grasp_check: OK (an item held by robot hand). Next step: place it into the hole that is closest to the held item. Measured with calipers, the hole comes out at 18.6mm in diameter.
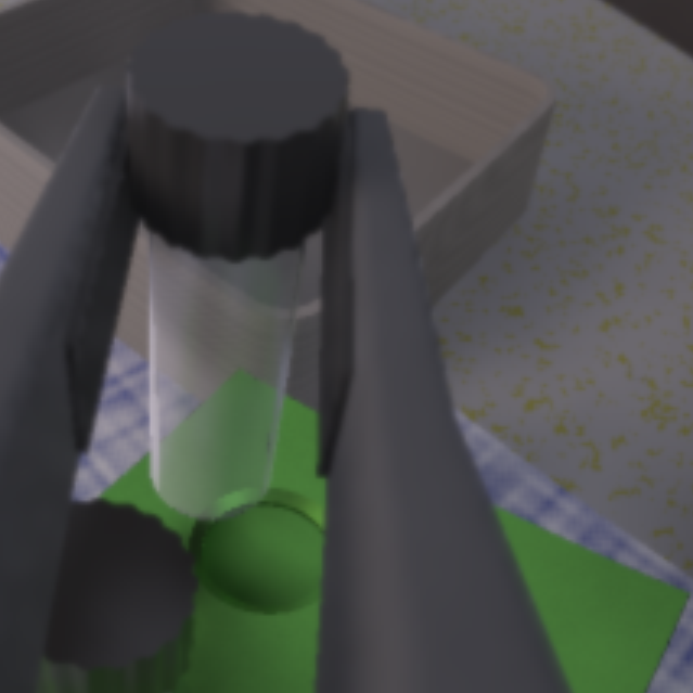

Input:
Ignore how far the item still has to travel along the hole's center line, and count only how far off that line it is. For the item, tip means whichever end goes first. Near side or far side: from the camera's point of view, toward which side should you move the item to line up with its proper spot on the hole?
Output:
Near side

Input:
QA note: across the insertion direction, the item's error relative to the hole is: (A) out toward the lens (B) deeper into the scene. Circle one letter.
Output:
B

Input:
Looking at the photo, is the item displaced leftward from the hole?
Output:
Yes

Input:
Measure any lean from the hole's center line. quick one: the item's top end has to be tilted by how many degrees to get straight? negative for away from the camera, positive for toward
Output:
-4°

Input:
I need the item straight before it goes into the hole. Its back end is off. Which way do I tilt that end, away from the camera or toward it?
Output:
Away from the camera.

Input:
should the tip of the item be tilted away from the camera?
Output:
no
